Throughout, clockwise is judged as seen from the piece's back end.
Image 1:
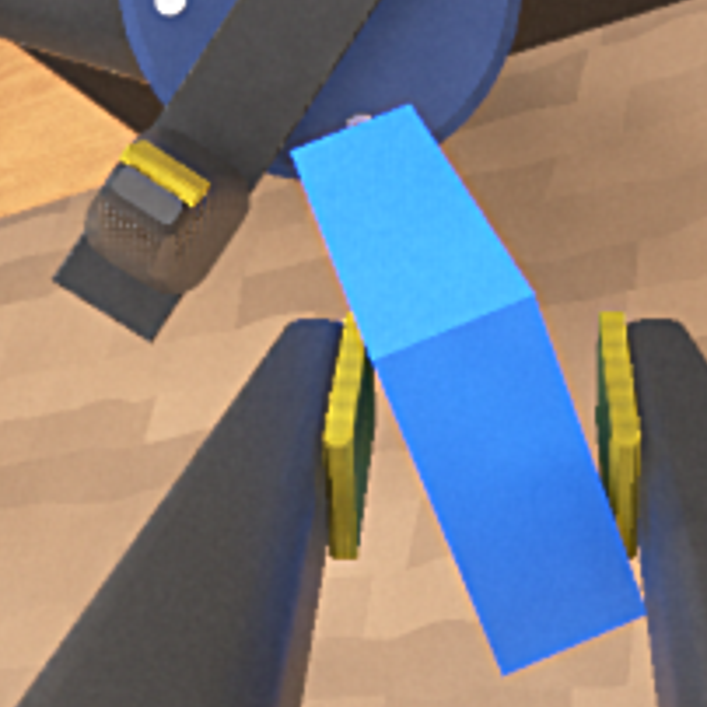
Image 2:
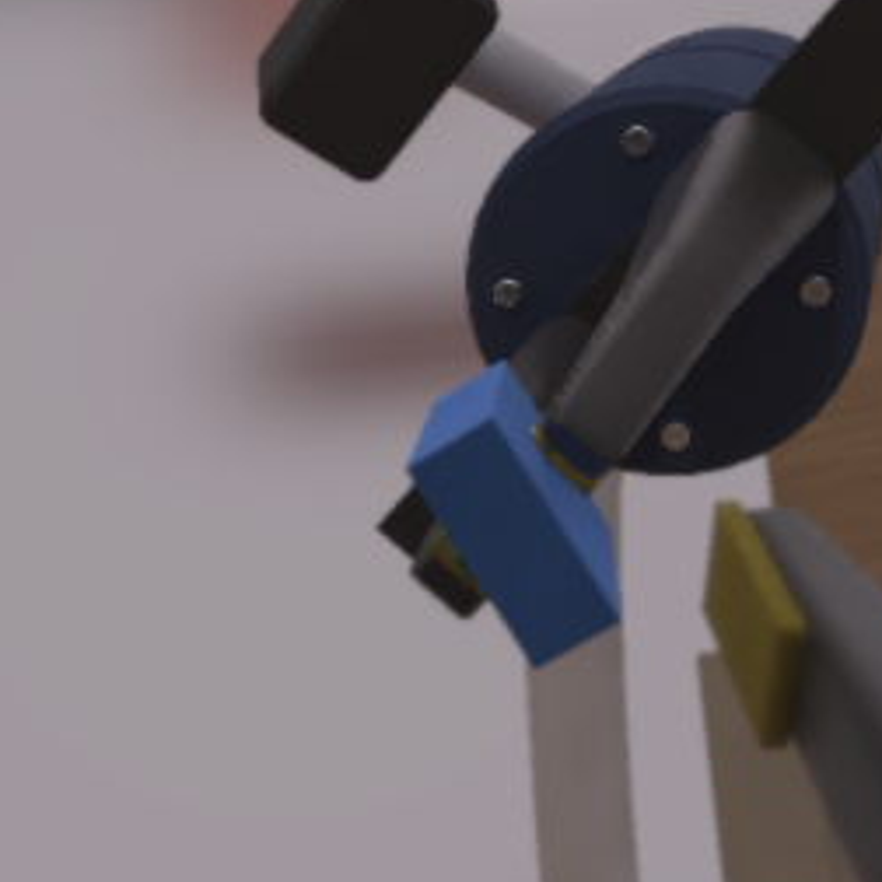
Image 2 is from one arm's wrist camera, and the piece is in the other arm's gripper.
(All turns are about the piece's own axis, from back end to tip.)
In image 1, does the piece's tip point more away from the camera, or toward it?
away
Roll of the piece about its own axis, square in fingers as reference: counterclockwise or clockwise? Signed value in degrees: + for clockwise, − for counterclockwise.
-18.5
